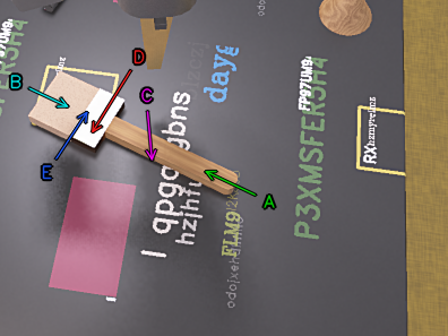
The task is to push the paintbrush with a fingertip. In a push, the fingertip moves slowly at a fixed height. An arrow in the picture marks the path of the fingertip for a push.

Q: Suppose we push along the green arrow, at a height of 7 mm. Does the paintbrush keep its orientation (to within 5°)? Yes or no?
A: Yes
